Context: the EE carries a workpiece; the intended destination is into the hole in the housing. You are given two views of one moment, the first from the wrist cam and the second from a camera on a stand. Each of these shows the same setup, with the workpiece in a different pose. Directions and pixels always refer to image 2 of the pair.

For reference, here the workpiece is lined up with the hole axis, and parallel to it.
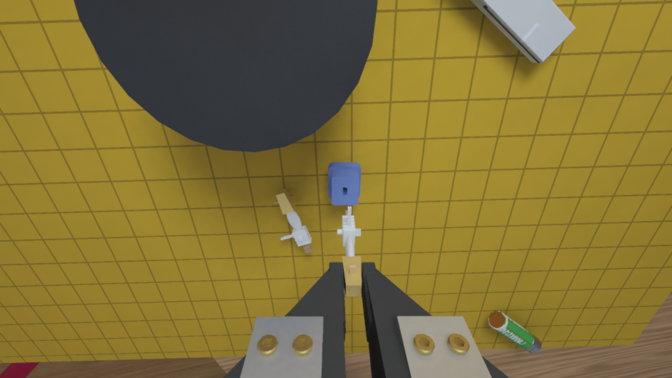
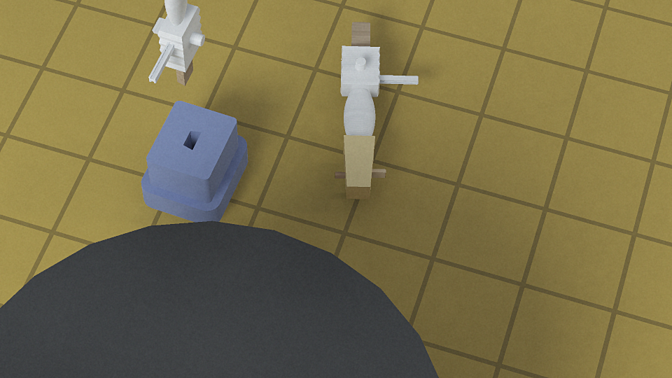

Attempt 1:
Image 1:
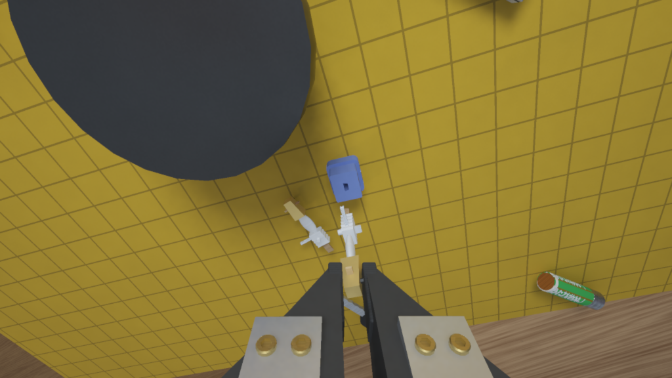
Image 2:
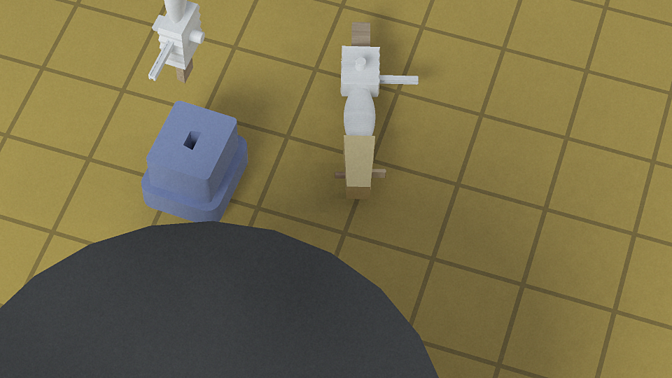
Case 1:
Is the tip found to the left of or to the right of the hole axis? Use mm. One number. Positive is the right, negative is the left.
0.0

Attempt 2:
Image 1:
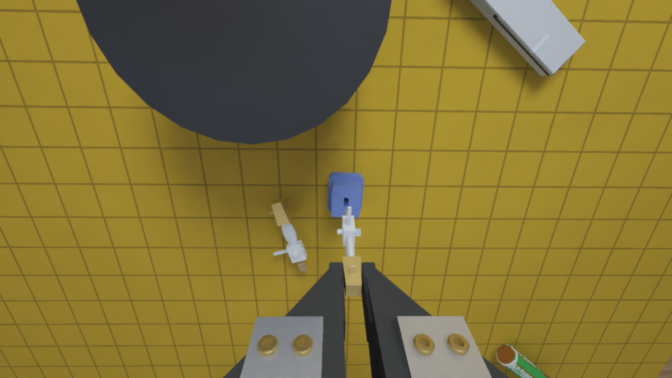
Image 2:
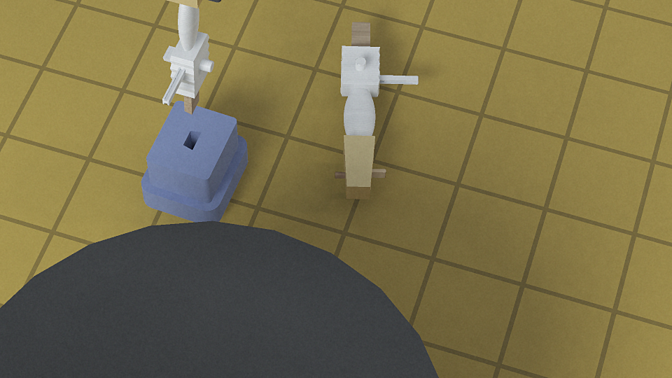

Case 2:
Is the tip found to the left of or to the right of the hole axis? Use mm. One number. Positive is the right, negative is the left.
+0.7

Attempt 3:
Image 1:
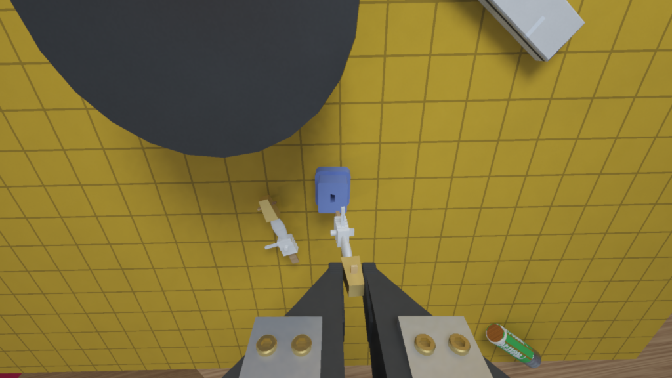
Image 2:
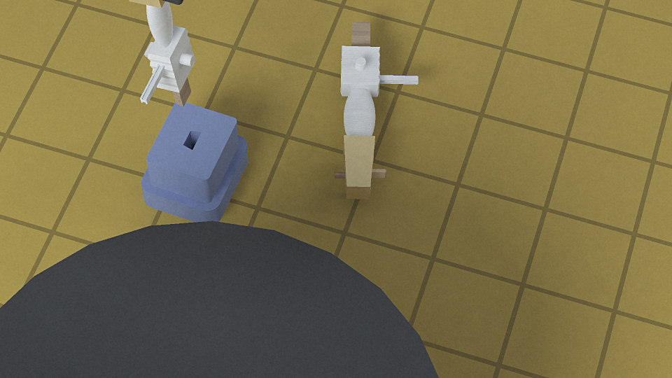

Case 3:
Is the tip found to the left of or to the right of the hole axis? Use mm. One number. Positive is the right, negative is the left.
-0.8
